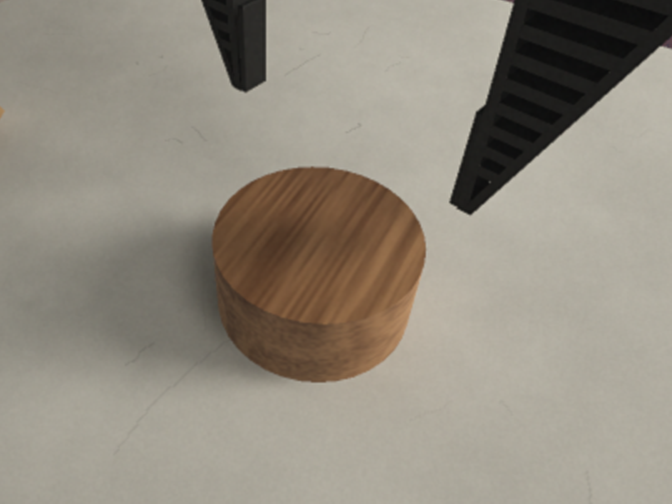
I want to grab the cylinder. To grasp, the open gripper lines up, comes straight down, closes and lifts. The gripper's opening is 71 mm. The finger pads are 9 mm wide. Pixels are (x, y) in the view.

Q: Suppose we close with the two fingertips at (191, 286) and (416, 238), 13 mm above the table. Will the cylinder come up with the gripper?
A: Yes
